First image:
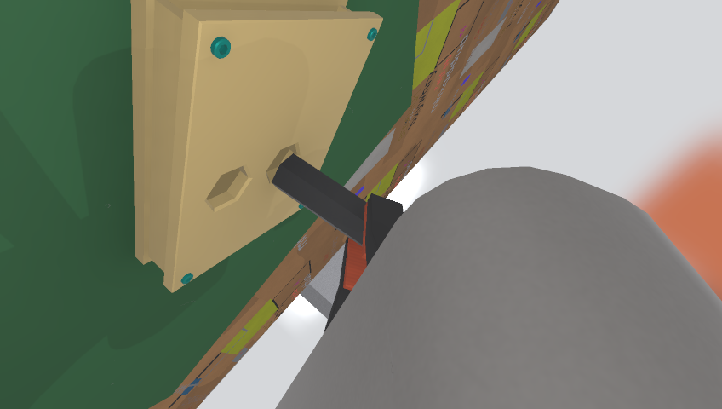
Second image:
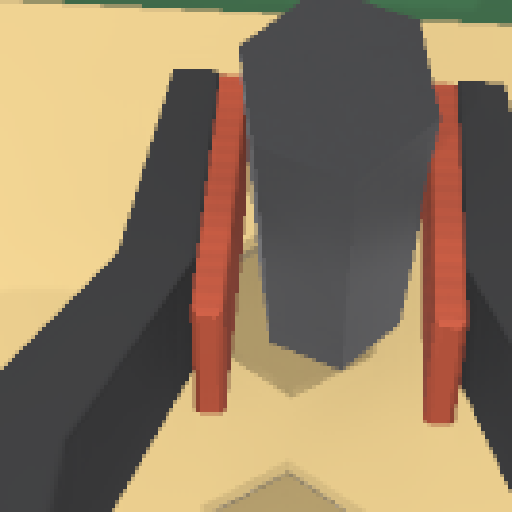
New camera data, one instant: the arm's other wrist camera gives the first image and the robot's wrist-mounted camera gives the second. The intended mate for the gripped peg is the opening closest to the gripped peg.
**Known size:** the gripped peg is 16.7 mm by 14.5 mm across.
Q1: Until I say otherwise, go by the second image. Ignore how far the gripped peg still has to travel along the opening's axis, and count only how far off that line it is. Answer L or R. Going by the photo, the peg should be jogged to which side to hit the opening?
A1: L
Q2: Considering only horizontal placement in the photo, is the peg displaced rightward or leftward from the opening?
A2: It's displaced rightward.
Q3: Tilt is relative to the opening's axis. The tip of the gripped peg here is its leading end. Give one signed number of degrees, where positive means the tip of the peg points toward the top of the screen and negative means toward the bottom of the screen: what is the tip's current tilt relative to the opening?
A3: -6
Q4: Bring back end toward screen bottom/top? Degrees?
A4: Toward screen bottom, 6°
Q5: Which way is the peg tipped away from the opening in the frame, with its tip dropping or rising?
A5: dropping
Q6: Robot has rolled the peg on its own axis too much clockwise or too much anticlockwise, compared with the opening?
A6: anticlockwise
